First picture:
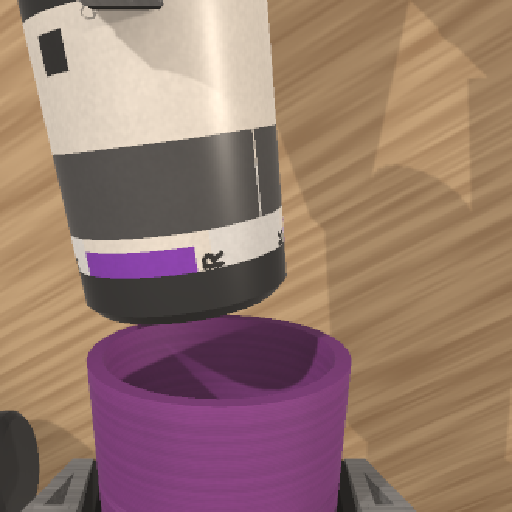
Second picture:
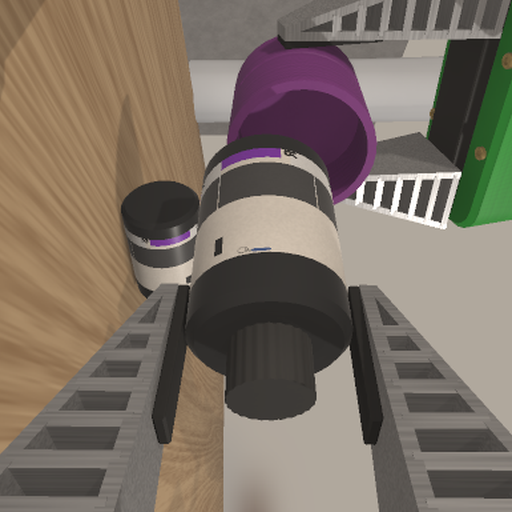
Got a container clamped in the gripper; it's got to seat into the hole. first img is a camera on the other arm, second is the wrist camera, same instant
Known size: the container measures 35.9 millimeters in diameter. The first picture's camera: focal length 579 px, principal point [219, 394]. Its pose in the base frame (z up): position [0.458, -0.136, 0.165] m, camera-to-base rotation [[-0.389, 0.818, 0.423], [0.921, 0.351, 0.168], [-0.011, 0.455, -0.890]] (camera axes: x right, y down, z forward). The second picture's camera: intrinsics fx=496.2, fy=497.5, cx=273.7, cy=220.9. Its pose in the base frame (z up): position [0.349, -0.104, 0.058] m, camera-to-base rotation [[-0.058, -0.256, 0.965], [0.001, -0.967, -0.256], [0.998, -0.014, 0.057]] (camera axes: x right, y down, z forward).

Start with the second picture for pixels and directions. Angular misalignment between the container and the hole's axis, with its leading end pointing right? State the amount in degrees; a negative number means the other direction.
-1
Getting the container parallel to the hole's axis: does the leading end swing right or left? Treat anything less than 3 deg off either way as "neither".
neither
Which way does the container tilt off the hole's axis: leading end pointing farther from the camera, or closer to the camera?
closer
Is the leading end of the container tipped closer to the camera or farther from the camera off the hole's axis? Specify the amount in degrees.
closer, 7 deg
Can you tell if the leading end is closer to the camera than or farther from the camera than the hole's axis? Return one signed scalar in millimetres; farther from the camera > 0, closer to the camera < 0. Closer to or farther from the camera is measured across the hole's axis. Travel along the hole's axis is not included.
+5.1
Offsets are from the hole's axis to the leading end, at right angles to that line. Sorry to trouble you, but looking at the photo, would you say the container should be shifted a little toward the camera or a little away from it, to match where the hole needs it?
toward
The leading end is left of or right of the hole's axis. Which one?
left
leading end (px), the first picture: [187, 294]
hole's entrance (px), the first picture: [219, 351]
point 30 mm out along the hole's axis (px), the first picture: [219, 160]
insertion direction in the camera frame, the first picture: [0.00, 0.91, 0.41]
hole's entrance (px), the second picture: [301, 152]
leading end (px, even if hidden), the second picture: [266, 181]
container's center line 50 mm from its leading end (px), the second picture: [269, 331]
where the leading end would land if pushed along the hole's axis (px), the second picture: [266, 168]
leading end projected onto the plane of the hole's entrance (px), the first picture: [188, 332]
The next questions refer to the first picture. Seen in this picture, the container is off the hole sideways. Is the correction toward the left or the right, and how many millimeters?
Toward the right, 5.3 mm
